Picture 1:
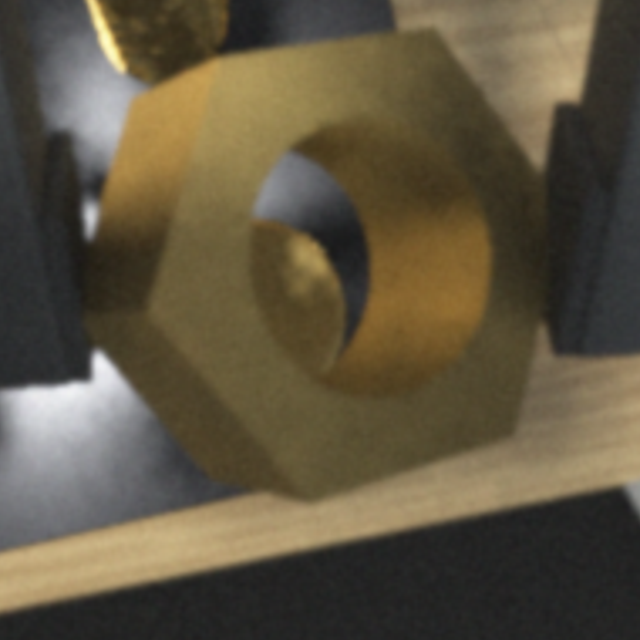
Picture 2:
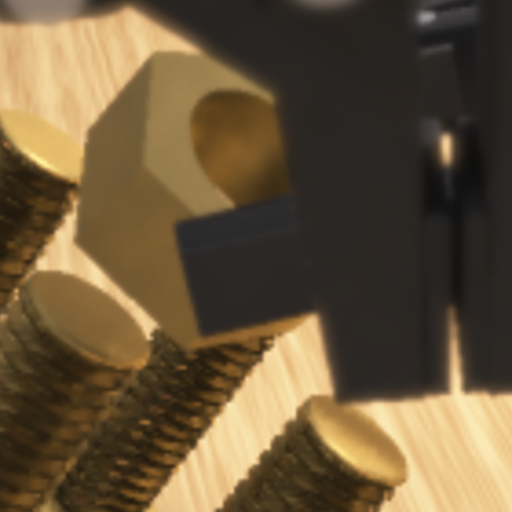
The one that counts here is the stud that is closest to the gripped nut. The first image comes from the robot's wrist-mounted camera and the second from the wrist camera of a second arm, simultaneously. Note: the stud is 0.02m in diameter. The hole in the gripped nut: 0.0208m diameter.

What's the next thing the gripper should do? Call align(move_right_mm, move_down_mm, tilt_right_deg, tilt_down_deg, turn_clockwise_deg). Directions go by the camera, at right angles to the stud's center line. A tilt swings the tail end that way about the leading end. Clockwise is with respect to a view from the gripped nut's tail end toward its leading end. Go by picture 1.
align(-1.0, 4.0, -25, 1, 0)
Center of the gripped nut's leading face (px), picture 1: (267, 268)
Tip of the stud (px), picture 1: (248, 315)
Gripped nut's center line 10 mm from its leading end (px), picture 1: (327, 262)
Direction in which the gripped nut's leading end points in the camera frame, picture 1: [-0.44, 0.04, 0.90]
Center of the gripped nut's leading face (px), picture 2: (188, 233)
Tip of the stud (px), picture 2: (91, 314)
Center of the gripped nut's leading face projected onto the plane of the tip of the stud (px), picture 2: (116, 332)
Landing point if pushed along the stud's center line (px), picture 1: (258, 274)
